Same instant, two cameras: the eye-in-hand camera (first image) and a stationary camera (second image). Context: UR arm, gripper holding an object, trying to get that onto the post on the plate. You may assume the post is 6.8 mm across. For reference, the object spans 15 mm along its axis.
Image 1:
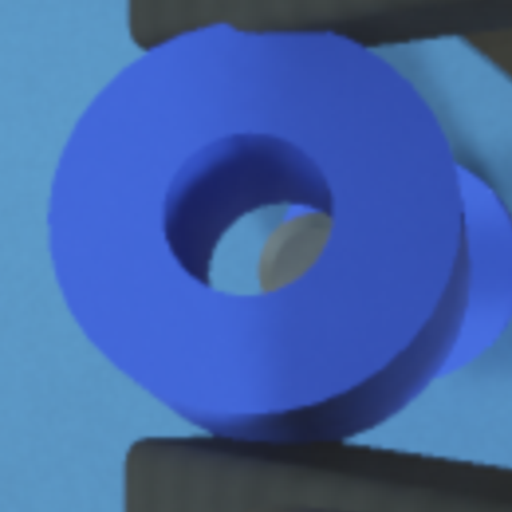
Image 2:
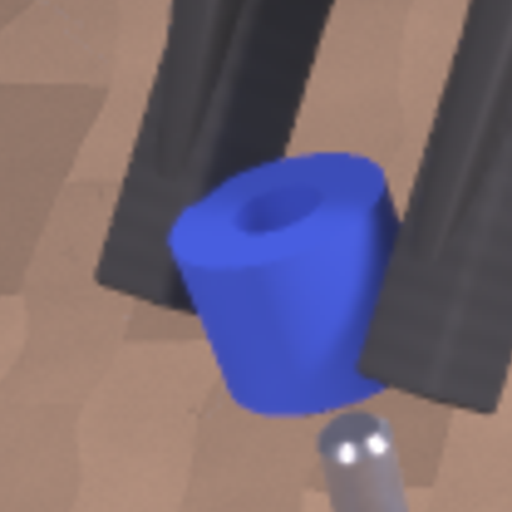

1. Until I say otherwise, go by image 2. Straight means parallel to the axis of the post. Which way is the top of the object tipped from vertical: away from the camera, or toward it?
away

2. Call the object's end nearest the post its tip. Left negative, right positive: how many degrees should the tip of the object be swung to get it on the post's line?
-7°

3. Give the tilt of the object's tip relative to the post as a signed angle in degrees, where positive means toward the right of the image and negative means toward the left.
+7°

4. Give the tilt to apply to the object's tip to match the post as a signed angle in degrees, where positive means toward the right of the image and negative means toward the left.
-7°
